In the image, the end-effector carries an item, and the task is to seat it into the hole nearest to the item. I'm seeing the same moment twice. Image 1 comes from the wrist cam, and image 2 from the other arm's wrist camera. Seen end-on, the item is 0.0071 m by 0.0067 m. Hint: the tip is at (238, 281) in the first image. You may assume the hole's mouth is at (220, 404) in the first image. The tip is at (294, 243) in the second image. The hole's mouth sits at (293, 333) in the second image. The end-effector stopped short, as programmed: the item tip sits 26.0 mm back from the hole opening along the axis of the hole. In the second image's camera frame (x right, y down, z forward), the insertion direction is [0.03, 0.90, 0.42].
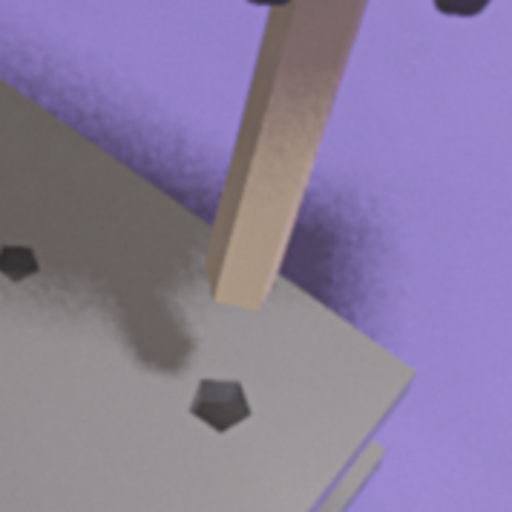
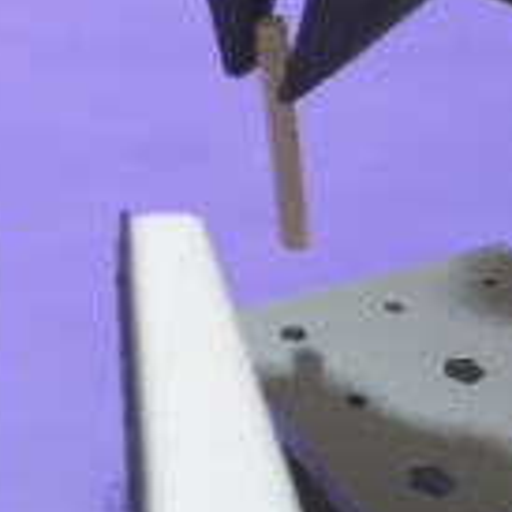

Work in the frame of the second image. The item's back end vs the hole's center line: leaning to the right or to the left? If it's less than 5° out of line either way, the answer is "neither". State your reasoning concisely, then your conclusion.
Tip at (294, 243)
50 mm back along its center line: (273, 52)
If it were straight, that would be at (305, 49)
The difference has a component of 31.3 px to the left
At about 4.59 px/mm, that's 31.3 / 4.59 = 6.8 mm
Its back end leans asin(6.8 / 50) = 8° that way, so its tip points to the right
=> Left
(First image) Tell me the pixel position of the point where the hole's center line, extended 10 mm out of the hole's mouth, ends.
(224, 363)
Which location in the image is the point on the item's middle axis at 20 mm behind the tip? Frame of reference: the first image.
(278, 147)
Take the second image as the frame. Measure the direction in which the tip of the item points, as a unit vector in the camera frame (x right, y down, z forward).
[0.17, 0.89, 0.42]
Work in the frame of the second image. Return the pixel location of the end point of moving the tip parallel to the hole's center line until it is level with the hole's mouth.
(290, 334)
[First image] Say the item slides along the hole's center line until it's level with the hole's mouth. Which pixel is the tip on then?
(225, 398)
